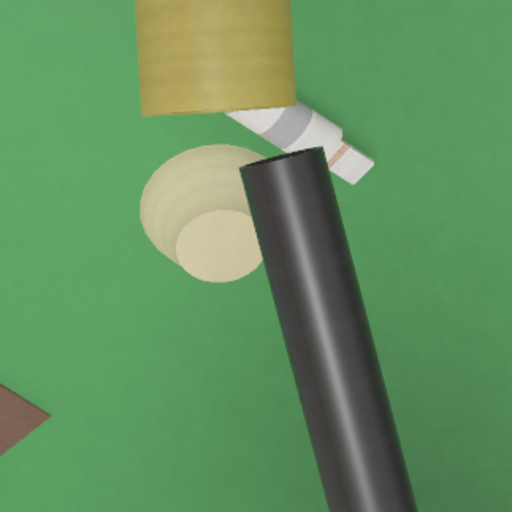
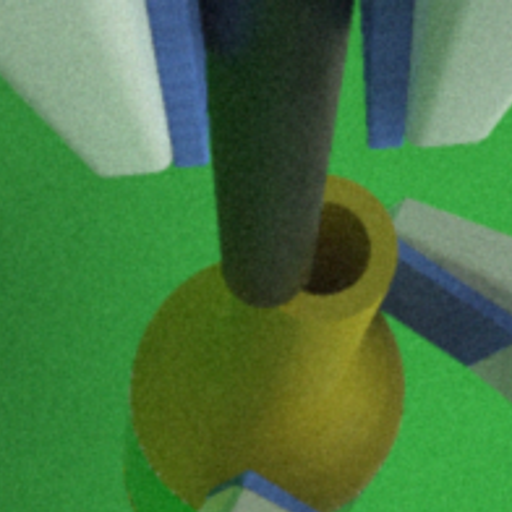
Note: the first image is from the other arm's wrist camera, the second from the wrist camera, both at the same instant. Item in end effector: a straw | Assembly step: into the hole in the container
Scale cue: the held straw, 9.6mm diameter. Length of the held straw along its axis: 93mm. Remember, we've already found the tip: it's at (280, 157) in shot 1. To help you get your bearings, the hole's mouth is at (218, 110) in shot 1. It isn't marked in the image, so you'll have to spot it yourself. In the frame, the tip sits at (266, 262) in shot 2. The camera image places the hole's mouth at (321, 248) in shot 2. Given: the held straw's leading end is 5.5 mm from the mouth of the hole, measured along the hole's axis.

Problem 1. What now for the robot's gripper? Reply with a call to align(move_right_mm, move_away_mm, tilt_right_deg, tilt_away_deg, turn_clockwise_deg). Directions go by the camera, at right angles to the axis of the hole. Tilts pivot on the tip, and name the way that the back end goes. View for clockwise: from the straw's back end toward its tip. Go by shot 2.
align(5.1, 5.8, 3, 11, 0)
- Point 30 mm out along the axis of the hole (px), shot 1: (234, 385)
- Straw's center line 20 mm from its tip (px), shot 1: (325, 329)
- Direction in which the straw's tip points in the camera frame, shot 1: [-0.26, -0.97, -0.03]
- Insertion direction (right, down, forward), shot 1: [-0.06, -1.00, -0.03]
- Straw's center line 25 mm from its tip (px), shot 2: (268, 200)
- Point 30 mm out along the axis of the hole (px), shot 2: (372, 117)
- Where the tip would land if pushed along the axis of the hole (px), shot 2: (260, 281)
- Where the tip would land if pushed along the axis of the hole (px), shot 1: (277, 107)
